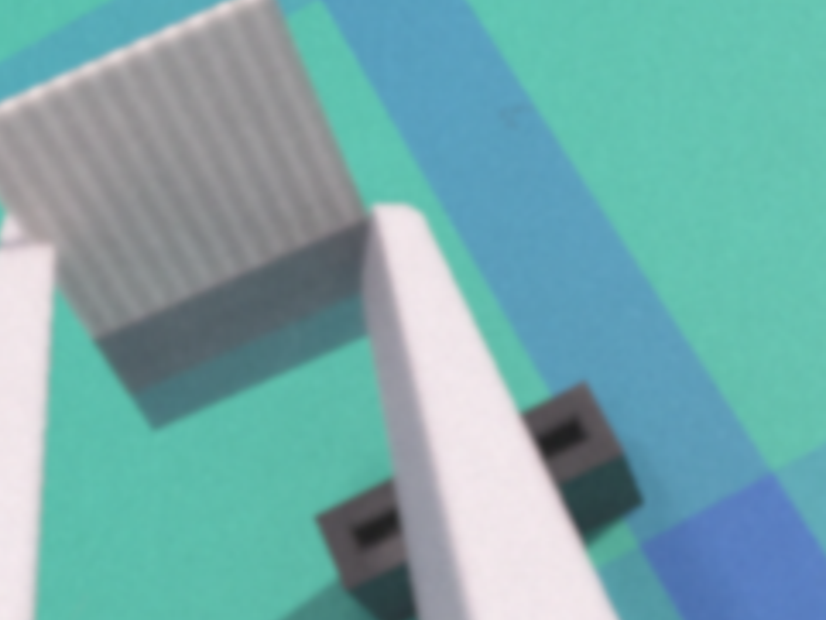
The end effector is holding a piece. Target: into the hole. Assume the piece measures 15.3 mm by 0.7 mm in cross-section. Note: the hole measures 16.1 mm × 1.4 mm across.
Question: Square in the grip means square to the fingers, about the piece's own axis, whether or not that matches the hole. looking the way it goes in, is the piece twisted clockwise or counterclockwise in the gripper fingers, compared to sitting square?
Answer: counterclockwise

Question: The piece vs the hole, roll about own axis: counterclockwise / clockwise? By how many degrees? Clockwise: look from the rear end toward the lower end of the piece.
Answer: 1° clockwise

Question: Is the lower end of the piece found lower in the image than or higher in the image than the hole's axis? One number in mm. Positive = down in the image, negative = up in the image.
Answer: -1

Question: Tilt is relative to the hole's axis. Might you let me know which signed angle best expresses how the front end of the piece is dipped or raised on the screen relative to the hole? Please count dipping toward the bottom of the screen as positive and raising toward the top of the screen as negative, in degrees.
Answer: +11°

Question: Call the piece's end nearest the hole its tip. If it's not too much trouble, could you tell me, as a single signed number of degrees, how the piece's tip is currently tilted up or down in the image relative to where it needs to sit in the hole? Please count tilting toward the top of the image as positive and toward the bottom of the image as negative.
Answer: -11°
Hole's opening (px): x=466, y=484
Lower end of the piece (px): x=280, y=368
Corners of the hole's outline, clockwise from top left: x=348, y=529, x=574, y=417, x=585, y=437, x=358, y=551
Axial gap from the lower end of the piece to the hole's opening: 23 mm
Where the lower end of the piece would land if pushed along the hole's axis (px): x=372, y=478
